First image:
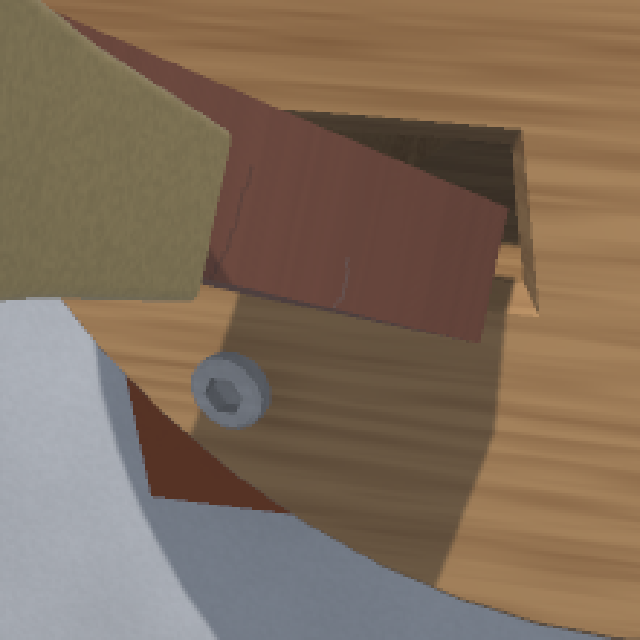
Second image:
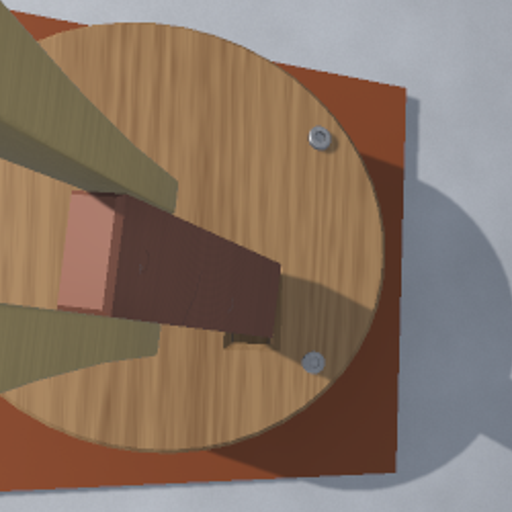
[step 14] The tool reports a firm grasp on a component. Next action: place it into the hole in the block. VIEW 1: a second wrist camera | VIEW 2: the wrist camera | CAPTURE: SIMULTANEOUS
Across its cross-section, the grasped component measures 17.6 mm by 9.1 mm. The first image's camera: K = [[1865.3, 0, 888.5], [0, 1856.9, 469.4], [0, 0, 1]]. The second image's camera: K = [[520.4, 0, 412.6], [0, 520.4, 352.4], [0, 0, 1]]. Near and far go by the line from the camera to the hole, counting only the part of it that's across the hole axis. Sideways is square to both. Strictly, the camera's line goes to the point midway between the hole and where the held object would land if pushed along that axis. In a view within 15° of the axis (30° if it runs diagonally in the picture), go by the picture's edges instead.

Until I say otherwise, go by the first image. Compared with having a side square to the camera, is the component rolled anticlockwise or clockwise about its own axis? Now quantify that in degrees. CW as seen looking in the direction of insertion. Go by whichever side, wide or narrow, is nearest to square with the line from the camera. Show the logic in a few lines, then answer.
Across its leading end, its midline runs from [365, 307] to [388, 198]
Square to the camera, that would run from [361, 305] to [393, 199]
So it's rolled about 6° anticlockwise
Answer: anticlockwise, 6°

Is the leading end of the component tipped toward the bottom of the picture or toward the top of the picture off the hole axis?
down

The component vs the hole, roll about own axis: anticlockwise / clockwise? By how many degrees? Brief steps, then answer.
Across its leading end, its midline runs from [365, 307] to [388, 198]
Matched to the hole, that would run from [370, 307] to [384, 197]
So it's rolled about 6° clockwise
Answer: clockwise, 6°

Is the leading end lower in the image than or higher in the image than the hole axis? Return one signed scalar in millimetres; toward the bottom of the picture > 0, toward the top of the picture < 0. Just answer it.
2.0

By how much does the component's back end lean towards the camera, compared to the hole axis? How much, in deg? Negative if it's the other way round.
19

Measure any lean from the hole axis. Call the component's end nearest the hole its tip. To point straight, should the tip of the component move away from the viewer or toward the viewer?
toward
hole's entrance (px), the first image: [381, 211]
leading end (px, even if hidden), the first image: [377, 252]
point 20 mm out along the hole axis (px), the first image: [222, 324]
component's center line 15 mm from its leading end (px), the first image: [261, 216]
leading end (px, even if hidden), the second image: [260, 299]
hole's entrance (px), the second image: [253, 306]
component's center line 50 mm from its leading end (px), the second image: [98, 254]
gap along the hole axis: 3.6 mm
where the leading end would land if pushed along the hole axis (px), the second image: [260, 300]
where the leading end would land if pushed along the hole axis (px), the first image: [402, 234]
